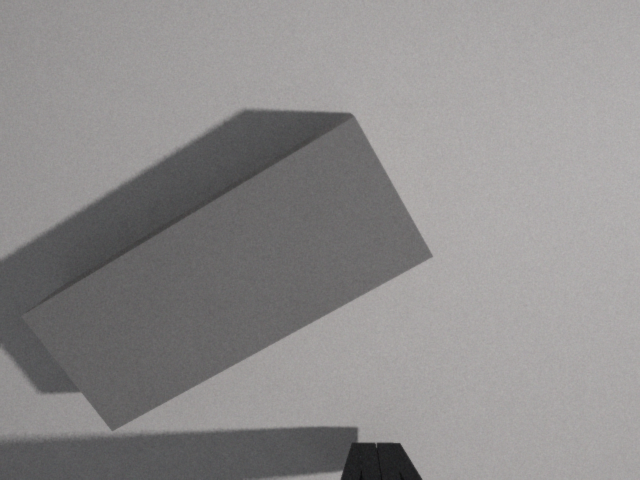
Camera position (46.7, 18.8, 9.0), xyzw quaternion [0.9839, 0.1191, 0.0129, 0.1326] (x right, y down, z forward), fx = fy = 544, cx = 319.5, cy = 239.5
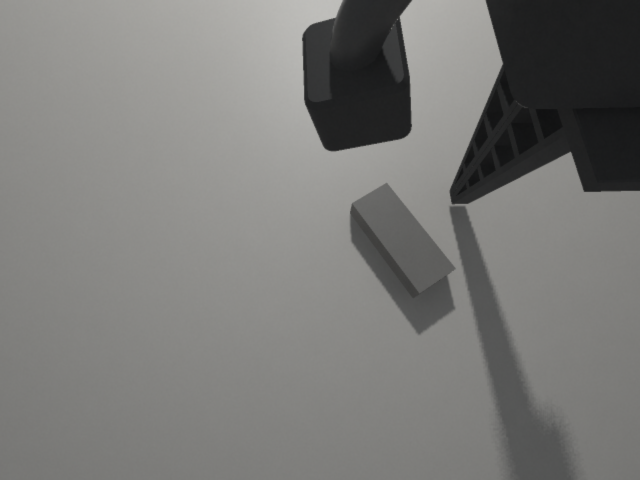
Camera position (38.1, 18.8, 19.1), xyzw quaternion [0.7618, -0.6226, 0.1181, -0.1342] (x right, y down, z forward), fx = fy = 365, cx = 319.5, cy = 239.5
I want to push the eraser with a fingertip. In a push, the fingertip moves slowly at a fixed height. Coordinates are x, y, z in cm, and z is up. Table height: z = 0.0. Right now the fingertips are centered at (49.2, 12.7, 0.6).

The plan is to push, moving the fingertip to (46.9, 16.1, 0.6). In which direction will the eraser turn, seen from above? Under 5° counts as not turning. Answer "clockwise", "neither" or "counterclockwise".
counterclockwise
